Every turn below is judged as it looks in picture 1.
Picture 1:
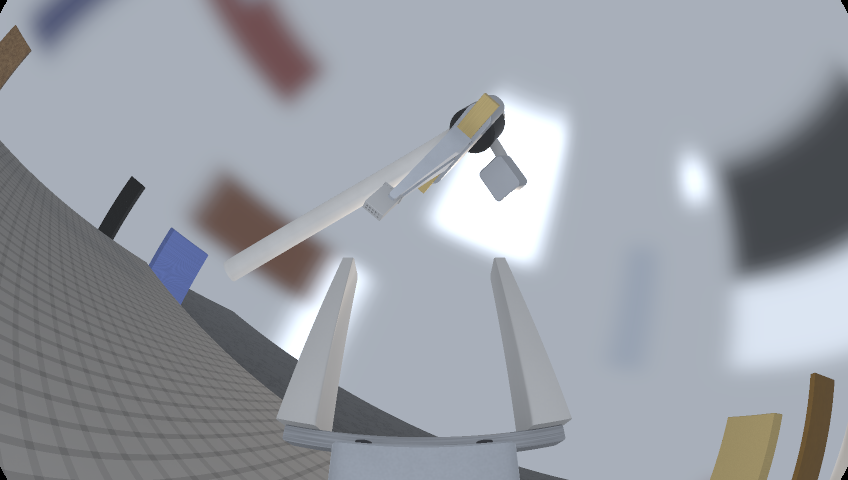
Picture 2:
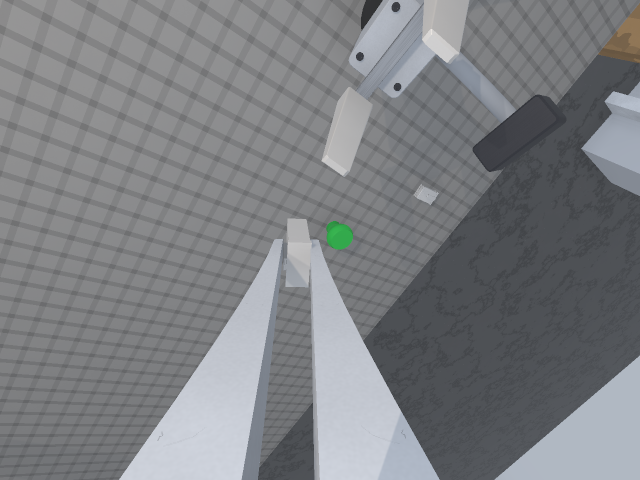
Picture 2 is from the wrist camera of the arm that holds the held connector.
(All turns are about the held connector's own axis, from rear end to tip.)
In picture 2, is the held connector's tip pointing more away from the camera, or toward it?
Away
